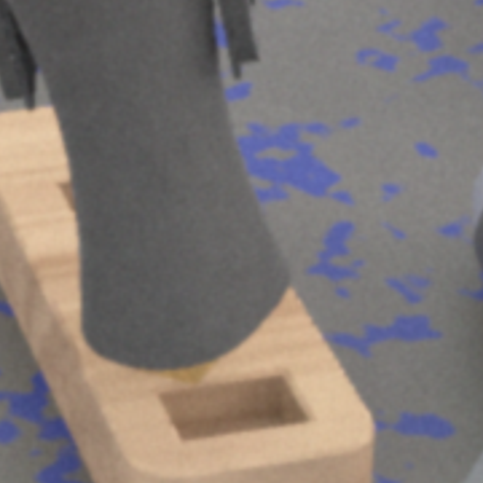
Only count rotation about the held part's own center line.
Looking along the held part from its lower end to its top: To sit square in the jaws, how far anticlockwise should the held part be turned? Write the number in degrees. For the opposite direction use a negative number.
-32

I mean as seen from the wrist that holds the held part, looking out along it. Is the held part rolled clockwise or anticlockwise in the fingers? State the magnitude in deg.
32° clockwise

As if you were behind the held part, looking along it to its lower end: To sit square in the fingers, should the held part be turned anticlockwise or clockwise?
anticlockwise

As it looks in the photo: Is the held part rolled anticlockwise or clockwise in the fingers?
clockwise
